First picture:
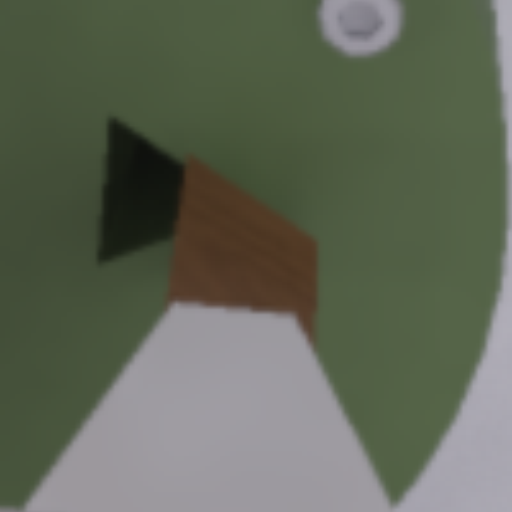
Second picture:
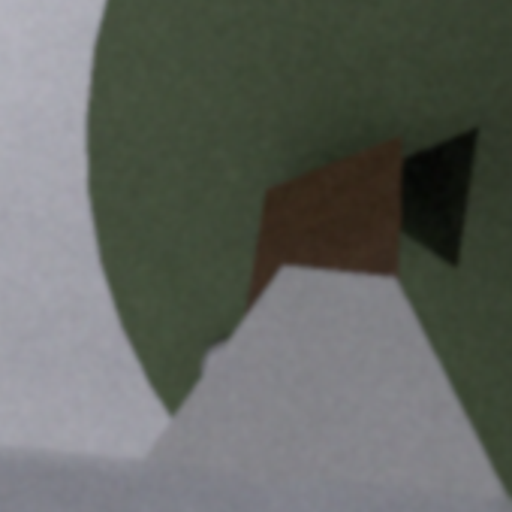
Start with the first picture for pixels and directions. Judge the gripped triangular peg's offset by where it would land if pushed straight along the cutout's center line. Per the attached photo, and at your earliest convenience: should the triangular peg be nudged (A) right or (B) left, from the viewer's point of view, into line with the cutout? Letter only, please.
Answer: B
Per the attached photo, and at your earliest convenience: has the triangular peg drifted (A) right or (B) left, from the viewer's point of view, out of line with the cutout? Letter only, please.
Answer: A
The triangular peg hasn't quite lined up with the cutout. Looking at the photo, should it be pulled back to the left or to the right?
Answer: It should be pulled back to the left.
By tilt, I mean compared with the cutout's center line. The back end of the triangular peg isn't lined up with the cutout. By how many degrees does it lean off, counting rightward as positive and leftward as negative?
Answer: +3°
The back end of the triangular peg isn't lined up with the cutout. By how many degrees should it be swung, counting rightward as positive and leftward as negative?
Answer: -3°
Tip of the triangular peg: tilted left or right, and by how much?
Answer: Left by 3°
